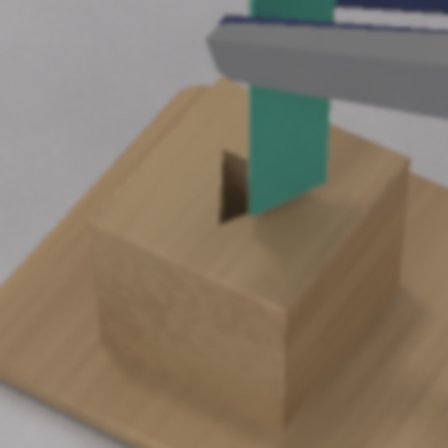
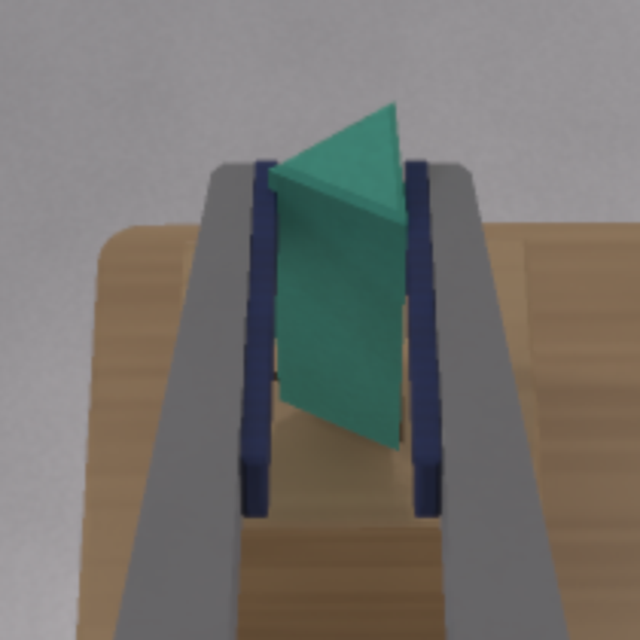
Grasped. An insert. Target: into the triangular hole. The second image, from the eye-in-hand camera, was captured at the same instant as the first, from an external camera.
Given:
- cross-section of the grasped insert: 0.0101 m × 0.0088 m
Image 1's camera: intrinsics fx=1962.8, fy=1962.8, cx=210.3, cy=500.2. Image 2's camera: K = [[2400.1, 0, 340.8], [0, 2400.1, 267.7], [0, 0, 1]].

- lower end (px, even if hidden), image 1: (274, 187)
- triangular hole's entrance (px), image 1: (251, 187)
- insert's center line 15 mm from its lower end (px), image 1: (276, 88)
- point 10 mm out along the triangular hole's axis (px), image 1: (251, 123)
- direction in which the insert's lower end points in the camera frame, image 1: [0.01, 0.57, 0.82]
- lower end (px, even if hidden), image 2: (355, 399)
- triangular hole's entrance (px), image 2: (357, 375)
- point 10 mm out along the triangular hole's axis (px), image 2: (358, 308)
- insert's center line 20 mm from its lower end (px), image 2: (356, 258)
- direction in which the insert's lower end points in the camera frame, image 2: [0.00, 0.54, 0.84]
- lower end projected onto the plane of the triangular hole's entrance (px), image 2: (355, 411)
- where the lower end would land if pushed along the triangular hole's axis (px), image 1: (274, 199)
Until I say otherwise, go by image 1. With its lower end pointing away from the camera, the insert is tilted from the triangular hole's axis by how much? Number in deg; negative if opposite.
0
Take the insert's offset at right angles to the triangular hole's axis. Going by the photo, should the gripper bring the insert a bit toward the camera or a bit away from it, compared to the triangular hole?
A bit away from the camera, 2 mm.
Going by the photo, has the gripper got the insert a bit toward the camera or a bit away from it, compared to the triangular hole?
A bit toward the camera, 2 mm.
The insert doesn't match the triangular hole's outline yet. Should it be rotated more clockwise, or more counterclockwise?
It should be rotated more clockwise.
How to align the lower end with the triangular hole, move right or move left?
left
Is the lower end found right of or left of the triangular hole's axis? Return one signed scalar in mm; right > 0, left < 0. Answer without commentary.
3
